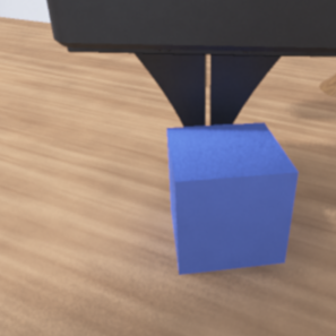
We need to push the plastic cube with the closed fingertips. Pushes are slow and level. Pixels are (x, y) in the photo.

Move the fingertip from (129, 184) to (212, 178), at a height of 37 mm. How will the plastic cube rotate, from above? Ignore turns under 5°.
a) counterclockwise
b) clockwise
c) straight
a
